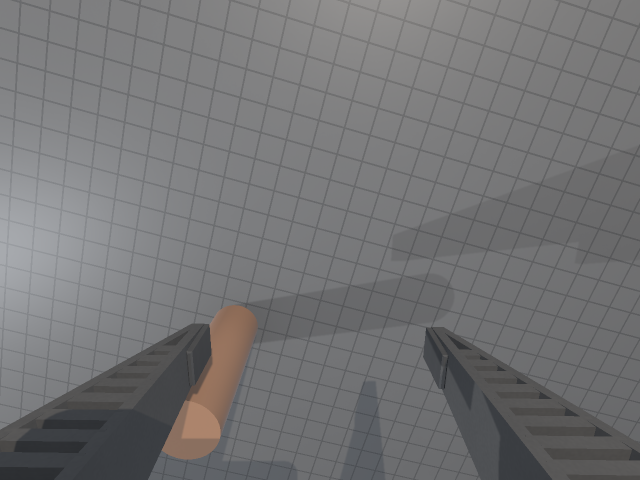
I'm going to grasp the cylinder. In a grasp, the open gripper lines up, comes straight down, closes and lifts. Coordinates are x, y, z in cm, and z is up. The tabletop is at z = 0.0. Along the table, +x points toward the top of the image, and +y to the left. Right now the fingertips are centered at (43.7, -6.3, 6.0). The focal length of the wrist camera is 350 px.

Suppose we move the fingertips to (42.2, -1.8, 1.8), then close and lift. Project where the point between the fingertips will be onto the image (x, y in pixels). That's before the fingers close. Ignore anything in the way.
(224, 322)

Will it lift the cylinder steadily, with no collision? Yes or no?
Yes
